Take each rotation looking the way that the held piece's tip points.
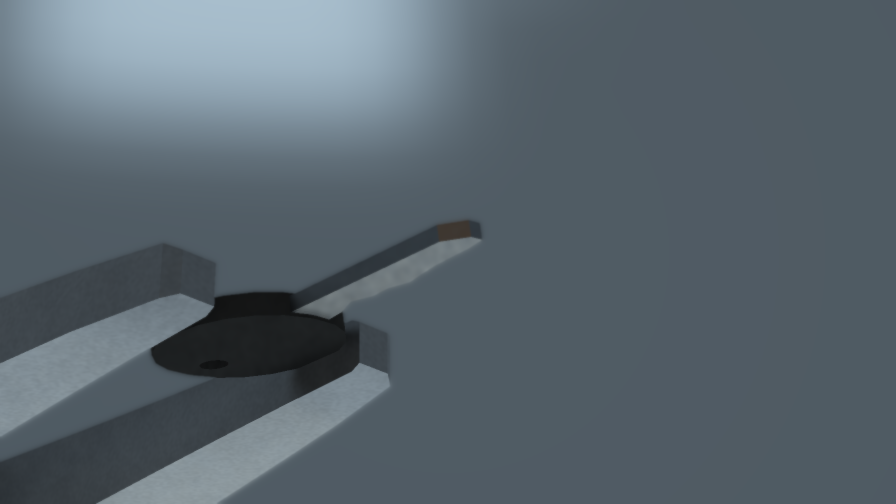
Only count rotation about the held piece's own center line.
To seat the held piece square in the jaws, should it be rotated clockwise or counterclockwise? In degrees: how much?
Counterclockwise, 10°
